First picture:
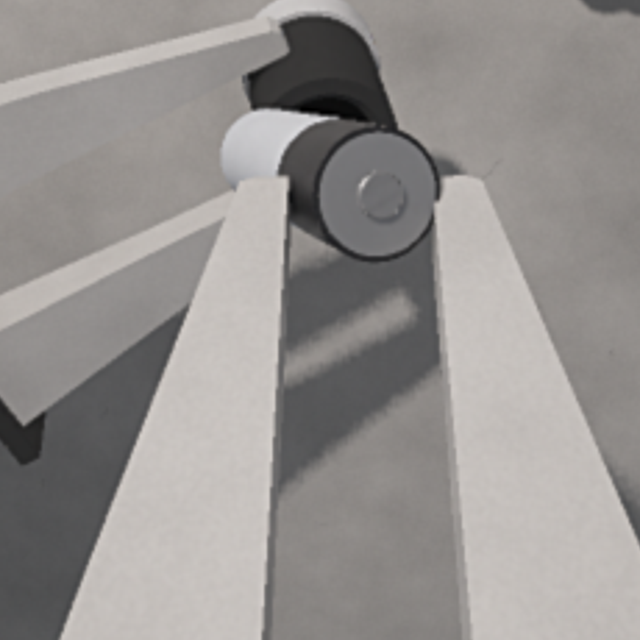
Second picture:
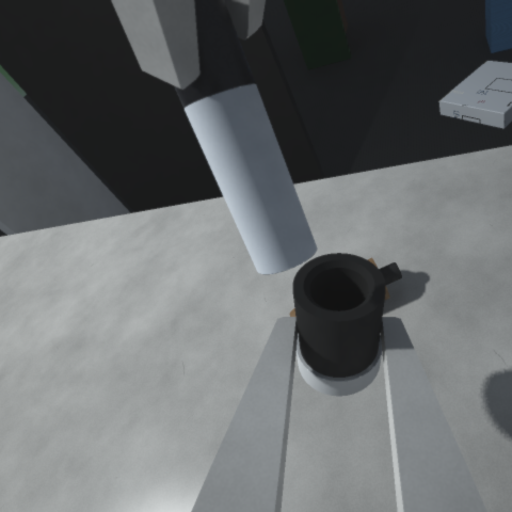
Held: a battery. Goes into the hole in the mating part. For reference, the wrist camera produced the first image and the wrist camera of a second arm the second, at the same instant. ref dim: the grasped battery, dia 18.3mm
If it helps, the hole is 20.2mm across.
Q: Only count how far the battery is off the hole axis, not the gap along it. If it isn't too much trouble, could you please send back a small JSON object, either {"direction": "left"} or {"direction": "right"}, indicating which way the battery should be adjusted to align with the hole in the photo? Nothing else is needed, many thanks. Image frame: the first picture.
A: {"direction": "right"}

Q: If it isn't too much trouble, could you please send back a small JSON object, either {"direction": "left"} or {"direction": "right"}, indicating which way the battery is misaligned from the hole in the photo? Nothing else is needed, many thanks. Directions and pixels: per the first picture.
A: {"direction": "left"}

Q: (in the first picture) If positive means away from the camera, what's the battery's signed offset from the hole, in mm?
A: -11.6 mm

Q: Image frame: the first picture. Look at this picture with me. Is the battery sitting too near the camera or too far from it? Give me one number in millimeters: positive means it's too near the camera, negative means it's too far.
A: +11.6 mm

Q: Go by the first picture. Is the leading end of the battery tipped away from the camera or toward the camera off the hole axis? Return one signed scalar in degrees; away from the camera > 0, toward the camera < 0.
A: 24

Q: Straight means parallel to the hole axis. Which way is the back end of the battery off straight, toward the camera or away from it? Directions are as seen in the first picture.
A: Toward the camera, by 24°.
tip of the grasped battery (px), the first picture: (266, 156)
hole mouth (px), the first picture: (327, 142)
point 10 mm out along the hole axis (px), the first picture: (333, 167)
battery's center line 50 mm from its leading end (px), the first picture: (344, 182)
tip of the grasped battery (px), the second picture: (287, 259)
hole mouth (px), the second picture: (339, 284)
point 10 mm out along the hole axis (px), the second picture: (339, 262)
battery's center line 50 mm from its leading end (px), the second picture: (211, 75)
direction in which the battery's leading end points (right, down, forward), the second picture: [0.31, 0.87, 0.37]
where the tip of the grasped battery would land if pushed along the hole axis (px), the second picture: (293, 304)
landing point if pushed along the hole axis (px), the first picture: (260, 107)
